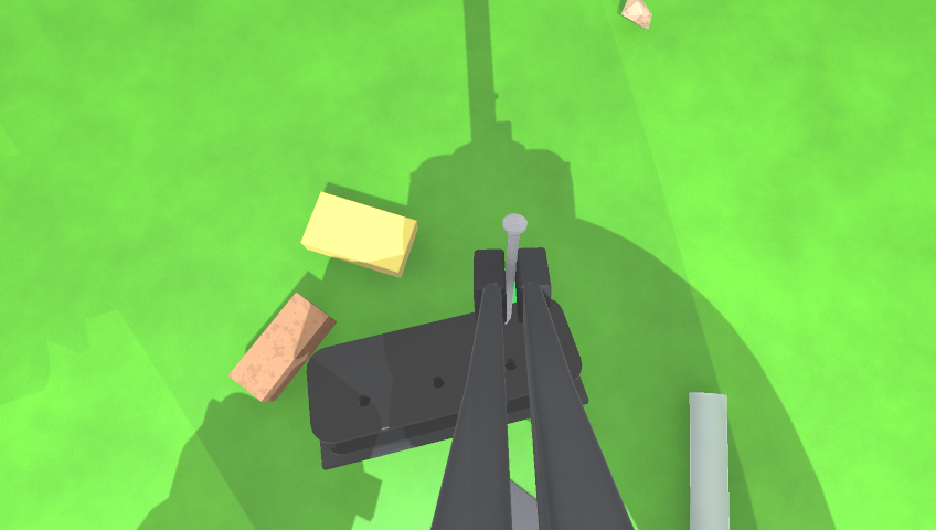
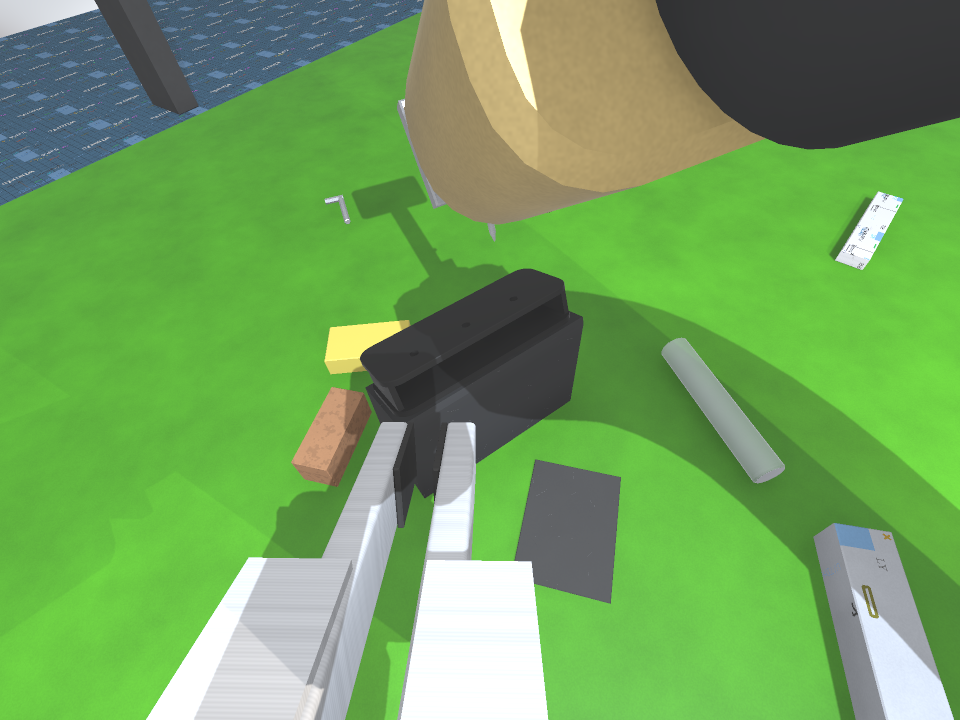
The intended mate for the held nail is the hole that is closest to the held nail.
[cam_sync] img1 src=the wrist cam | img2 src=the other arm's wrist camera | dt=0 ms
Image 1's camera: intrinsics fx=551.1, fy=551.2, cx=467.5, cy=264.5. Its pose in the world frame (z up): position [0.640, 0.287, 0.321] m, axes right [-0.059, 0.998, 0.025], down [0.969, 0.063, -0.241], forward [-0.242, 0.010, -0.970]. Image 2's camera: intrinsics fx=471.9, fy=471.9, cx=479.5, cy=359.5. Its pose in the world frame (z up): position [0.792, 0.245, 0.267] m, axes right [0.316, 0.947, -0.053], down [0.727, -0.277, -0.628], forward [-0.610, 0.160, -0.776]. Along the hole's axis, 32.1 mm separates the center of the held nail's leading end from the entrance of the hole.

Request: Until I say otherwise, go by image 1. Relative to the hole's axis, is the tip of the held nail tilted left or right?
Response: left
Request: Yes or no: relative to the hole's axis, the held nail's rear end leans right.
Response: yes
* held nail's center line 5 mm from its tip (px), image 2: (492, 231)
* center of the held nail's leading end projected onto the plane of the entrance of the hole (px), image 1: (505, 359)
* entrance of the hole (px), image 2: (513, 298)
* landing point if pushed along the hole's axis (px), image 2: (508, 298)
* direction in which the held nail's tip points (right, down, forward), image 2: [0.23, 0.86, 0.46]
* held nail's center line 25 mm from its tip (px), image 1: (509, 282)
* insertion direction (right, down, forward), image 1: [0.06, 0.55, 0.84]
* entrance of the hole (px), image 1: (510, 364)
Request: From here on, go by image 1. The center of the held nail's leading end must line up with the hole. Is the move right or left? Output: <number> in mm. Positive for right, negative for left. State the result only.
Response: 2.1
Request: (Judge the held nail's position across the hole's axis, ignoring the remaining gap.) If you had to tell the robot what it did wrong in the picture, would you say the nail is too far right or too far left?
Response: I'd say it's too far left.
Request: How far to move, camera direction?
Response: 2.0 mm toward the camera.
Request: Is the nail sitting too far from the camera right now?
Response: Yes
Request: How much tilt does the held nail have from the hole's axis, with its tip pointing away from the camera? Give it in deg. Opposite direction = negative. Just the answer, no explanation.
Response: -5
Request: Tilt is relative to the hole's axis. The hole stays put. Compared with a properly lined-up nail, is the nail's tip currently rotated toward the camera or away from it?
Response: The tip is rotated 5° toward the camera.
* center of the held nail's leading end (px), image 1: (505, 323)
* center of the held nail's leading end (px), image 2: (494, 241)
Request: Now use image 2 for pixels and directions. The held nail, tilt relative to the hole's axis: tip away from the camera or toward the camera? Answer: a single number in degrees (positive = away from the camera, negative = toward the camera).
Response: -6
